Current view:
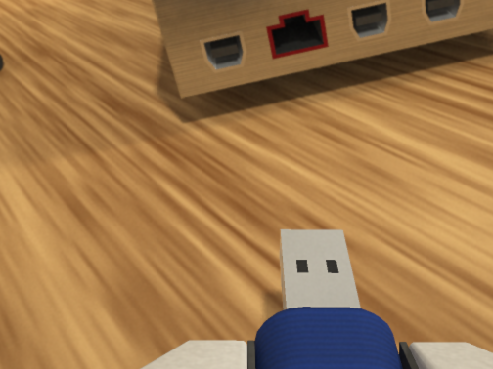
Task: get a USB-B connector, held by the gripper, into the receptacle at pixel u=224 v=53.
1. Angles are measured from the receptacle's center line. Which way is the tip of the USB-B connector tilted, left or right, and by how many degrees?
Right, 5 degrees
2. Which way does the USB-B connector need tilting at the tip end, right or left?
Left
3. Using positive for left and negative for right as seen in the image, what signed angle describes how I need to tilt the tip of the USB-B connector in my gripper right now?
5°
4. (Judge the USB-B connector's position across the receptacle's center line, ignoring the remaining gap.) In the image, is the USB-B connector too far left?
No
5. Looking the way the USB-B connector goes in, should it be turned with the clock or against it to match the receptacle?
Against it
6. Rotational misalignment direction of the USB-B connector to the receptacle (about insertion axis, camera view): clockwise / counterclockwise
clockwise
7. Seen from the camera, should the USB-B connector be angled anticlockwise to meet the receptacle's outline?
Yes
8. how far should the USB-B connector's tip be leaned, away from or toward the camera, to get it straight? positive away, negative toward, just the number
-3°
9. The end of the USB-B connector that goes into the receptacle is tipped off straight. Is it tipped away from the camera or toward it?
away
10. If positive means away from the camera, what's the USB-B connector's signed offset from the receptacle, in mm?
-1.0 mm
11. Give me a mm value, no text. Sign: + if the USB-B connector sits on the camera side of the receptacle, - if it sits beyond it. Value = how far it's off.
1.0
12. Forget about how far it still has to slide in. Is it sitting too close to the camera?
Yes
